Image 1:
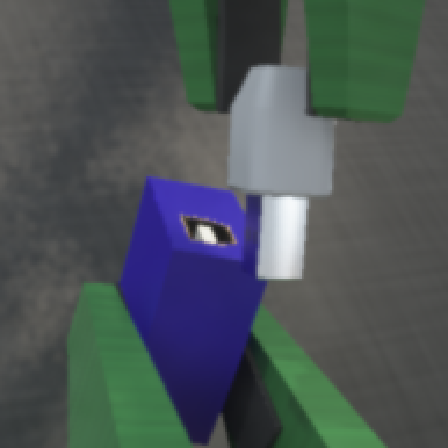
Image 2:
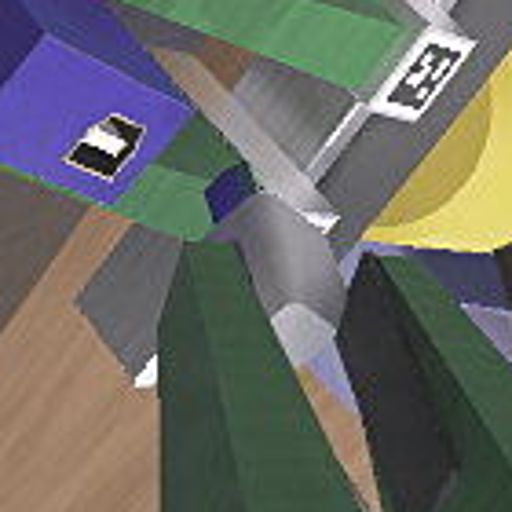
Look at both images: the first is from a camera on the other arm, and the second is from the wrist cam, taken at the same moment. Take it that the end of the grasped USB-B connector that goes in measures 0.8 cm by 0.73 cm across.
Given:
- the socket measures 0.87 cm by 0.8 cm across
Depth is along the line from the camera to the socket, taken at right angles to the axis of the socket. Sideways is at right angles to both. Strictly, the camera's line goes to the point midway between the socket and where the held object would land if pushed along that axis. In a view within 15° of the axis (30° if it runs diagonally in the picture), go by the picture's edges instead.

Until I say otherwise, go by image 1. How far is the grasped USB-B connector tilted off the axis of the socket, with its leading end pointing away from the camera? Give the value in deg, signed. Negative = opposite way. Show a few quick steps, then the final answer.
If it were straight, the grasped USB-B connector would be seen about 66° from end-on
It's seen about 82° from end-on
Its tail end leans 82 - 66 = 16° farther from the camera, so its leading end points closer to the camera
Answer: -16
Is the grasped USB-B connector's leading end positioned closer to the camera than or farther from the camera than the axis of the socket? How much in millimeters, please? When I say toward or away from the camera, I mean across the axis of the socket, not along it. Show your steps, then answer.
Image 1: leading end at (272,275), socket at (209,231)
Image 2: leading end at (241,186), socket at (108,145)
Let g be the gap along the axis, d the offset away from image 1's camera, and s the offset to the right in image 1
s ≈ 11.7 mm
In image 1 it looks -3.4 mm out along the axis: 0.92 g + 0.39 d - 0.02 s = -3.4
In image 2 it looks 15.2 mm out along the axis: 0.77 g - 0.64 d + 0.02 s = 15.2
Solving: g = 4.3 mm, d = -18.2 mm
Answer: 18.2 mm closer
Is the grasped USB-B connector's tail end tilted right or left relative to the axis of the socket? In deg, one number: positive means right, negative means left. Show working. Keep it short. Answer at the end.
Leading end at (272,275)
20 mm back along its center line: (281,138)
If it were straight, that would be at (312,149)
The difference has a component of 32.3 px left
At about 6.98 px/mm, that's 32.3 / 6.98 = 4.6 mm
Its tail end leans asin(4.6 / 20) = 13° that way, so its leading end points right
Answer: -13
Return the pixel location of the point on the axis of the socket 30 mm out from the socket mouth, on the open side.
(255,60)
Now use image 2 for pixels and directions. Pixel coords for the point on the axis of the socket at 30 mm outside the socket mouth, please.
(227,308)
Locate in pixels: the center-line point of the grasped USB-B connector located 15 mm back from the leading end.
(266,256)
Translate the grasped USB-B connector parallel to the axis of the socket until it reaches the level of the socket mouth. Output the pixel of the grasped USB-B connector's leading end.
(225,166)
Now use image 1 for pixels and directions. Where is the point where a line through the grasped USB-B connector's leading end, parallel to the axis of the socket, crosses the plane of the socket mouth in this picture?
(263,300)
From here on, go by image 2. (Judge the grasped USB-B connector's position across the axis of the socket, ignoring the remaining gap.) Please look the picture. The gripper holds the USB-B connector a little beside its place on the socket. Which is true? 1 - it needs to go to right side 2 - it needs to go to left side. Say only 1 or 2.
2
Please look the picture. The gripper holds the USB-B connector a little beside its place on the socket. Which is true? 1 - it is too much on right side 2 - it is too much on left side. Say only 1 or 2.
1
